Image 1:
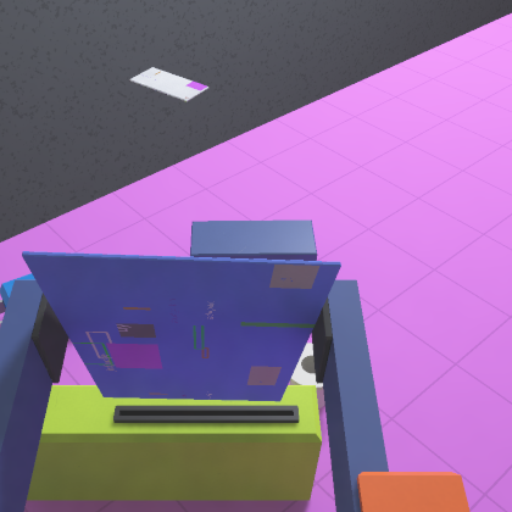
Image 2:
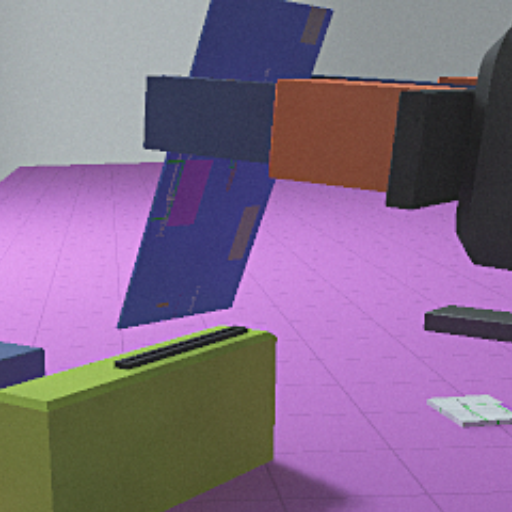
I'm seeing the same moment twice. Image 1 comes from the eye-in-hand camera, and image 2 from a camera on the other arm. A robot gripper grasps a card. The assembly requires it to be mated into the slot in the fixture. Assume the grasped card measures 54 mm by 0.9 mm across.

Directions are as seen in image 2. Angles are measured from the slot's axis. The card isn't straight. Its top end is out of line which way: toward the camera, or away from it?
toward
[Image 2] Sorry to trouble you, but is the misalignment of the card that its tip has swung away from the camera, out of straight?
Yes
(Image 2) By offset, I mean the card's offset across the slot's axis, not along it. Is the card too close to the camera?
Yes.
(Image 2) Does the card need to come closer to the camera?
No.
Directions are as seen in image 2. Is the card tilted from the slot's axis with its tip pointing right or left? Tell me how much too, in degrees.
Left, 17°
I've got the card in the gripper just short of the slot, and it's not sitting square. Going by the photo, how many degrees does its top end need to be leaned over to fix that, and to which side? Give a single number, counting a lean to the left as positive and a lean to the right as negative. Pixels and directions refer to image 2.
17°
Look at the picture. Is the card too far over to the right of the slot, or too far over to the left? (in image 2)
left
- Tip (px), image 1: x=192, y=398
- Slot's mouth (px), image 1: x=206, y=412
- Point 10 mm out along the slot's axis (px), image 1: x=205, y=394
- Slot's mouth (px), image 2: x=184, y=343
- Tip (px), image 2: x=177, y=317
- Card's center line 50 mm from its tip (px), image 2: x=232, y=144
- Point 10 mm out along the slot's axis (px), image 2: x=184, y=309
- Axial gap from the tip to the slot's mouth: 8.1 mm
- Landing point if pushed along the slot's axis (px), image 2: x=177, y=345
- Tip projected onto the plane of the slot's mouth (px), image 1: x=194, y=413
